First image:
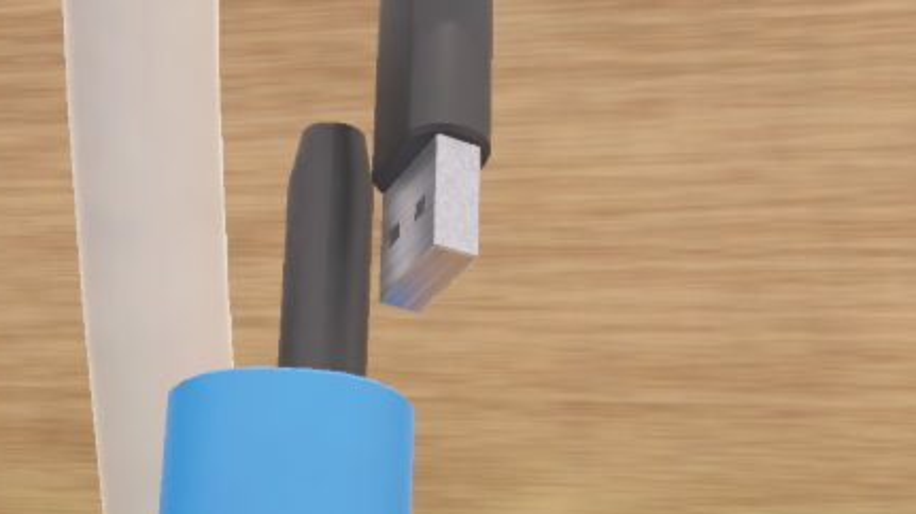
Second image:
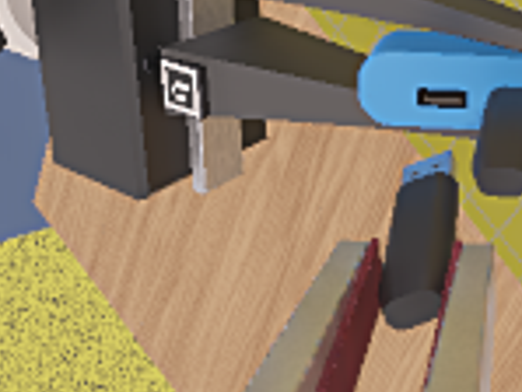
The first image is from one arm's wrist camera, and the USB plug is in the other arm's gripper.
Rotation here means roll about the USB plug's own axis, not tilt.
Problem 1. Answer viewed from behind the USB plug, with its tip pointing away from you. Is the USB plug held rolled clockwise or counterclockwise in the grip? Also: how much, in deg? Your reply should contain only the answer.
20.9° counterclockwise
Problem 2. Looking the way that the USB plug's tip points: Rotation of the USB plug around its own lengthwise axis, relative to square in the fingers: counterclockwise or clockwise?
Counterclockwise
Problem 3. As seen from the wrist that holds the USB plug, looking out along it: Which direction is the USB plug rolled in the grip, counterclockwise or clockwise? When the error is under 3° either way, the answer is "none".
Counterclockwise
